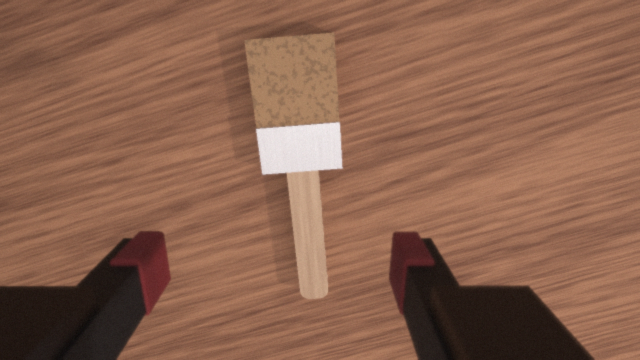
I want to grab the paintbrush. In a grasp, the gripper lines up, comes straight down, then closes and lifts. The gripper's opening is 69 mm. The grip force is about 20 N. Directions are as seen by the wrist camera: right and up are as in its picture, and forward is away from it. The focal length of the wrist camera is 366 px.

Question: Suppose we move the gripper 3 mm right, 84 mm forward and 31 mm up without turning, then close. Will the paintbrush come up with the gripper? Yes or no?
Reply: No

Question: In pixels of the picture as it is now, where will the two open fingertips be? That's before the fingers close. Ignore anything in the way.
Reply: (238, 165) and (365, 166)

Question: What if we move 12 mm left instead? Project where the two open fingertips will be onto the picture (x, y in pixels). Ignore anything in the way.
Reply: (129, 256) and (351, 256)

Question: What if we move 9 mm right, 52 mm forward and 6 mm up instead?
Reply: (235, 219) and (388, 219)
